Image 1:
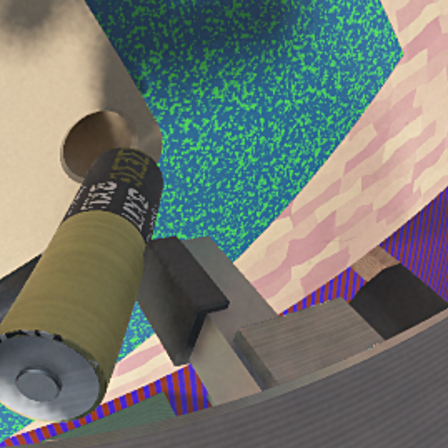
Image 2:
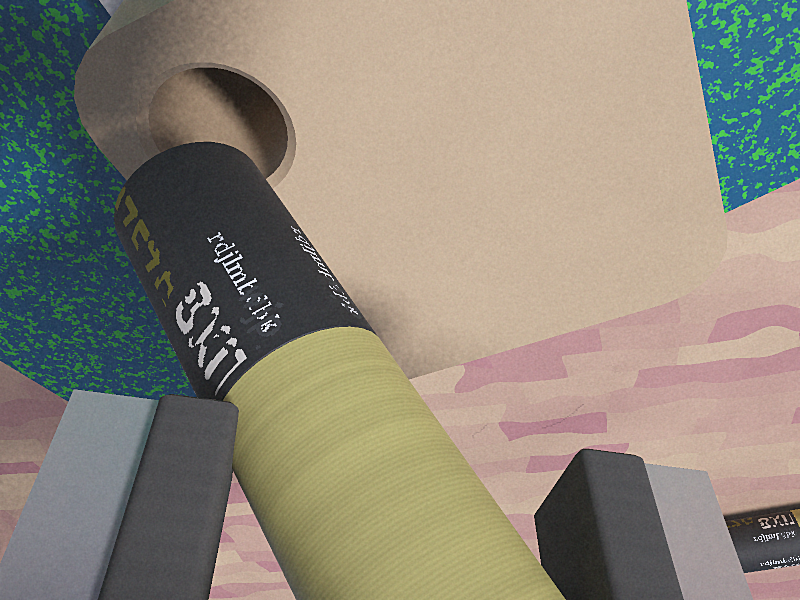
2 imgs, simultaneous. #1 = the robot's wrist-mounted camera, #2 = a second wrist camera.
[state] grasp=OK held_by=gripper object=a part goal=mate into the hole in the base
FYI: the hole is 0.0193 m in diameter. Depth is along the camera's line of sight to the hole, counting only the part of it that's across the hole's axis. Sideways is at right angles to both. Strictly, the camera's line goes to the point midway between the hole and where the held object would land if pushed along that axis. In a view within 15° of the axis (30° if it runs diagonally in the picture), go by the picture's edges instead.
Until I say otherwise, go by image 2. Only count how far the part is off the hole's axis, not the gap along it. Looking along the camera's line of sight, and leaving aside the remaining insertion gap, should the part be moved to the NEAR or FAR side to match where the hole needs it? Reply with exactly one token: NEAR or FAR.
FAR
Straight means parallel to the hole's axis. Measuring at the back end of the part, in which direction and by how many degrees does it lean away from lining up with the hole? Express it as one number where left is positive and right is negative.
-31°
